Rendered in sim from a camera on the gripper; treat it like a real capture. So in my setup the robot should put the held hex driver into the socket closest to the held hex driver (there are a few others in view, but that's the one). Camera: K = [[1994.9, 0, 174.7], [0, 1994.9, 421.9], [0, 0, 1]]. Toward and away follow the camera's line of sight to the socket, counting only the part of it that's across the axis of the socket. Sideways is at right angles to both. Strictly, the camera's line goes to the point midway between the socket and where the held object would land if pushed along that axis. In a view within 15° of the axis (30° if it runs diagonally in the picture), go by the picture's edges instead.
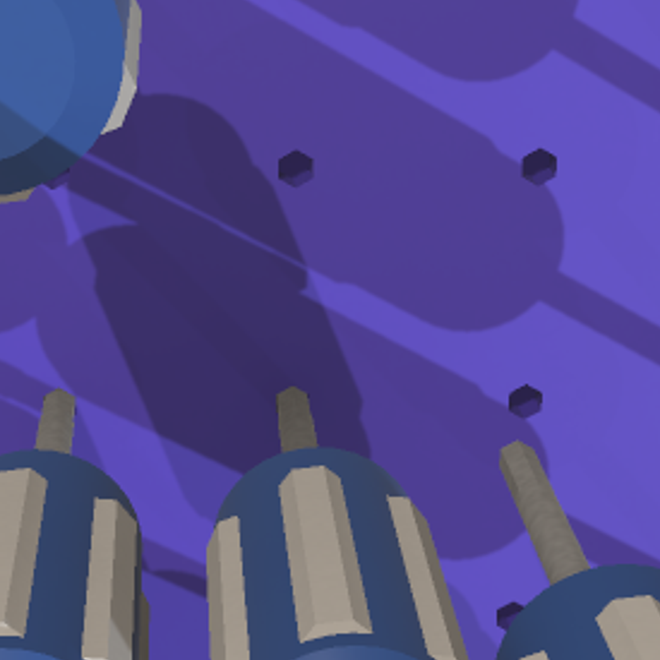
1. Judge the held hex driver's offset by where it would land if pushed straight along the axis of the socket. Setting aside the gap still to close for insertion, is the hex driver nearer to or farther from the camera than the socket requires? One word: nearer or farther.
nearer
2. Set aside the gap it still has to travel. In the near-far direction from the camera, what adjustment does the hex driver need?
Move it farther from the camera.
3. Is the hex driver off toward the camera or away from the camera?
toward the camera
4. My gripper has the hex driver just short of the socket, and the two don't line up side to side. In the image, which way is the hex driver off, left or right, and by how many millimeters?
Left, 3 mm
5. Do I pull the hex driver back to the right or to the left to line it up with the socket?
right
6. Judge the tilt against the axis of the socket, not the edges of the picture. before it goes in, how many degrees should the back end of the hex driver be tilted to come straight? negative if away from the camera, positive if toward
+2.8°
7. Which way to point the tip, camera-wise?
Away from the camera.
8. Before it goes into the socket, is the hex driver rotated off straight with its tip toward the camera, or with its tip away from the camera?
It's rotated with its tip toward the camera.
